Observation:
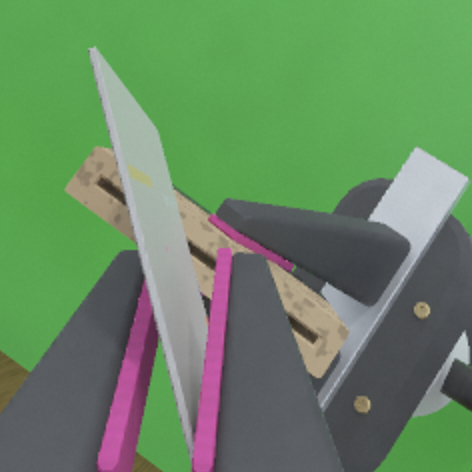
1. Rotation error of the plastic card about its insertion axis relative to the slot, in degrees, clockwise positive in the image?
+38.4

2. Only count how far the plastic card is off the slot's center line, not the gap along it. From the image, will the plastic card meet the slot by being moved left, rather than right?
No

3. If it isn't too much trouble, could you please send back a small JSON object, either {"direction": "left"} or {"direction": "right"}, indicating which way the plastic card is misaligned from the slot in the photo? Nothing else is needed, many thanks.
{"direction": "left"}

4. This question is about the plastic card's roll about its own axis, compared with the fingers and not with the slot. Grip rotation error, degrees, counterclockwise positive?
+17.8°

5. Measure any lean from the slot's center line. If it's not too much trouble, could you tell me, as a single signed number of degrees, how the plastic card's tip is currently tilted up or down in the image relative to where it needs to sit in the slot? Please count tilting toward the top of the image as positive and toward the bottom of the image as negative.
-3.7°

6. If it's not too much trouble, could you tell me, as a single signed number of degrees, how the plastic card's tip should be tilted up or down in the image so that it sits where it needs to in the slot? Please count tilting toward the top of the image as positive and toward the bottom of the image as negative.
+3.7°
